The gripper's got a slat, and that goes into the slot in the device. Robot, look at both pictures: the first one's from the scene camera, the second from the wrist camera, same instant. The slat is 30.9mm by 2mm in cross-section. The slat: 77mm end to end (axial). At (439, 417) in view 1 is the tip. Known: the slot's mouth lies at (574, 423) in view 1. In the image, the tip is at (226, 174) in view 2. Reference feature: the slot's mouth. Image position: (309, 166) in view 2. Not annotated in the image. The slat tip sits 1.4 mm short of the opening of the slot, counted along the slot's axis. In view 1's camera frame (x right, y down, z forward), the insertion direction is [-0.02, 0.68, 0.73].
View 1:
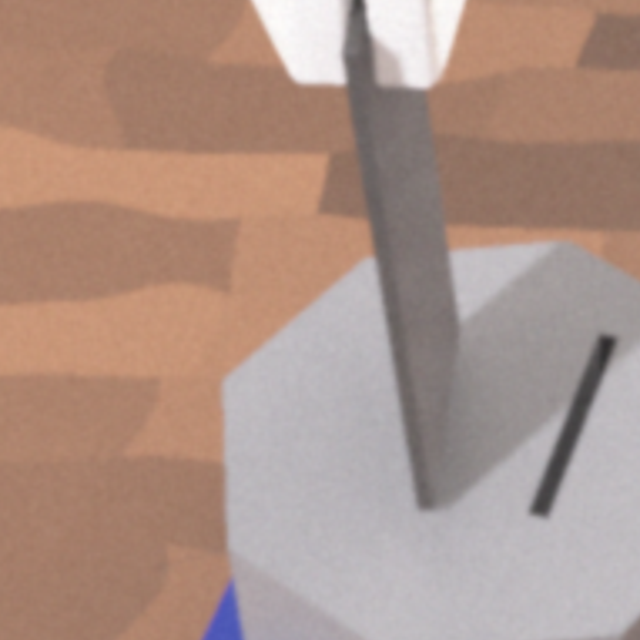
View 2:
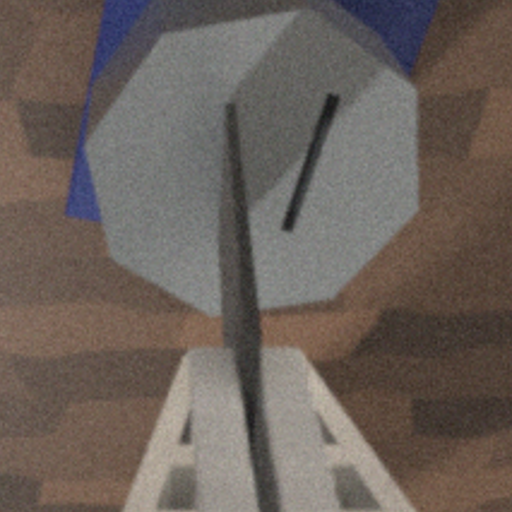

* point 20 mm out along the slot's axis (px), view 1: (570, 319)
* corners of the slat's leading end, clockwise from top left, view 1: (445, 328), (460, 328), (433, 511), (417, 511)
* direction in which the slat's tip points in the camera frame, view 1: [0.03, 0.69, 0.72]
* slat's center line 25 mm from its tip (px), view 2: (230, 234)
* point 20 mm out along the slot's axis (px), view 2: (326, 212)
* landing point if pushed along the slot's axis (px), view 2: (225, 171)
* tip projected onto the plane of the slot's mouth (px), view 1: (440, 424)
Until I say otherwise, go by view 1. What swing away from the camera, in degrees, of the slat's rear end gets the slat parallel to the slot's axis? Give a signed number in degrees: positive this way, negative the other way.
-1
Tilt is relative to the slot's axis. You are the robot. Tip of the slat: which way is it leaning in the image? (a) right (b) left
a
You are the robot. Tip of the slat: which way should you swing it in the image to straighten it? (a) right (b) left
b
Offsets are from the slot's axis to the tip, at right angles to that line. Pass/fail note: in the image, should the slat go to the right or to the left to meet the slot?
To the right
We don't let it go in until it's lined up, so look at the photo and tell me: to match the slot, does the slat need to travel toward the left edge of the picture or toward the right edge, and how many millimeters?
Toward the right edge, 17 mm
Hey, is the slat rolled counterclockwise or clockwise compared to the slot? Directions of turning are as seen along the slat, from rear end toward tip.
counterclockwise
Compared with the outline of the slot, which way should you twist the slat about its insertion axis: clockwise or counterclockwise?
Twist it clockwise.
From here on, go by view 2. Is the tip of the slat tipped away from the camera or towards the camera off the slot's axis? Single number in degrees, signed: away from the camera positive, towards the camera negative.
1
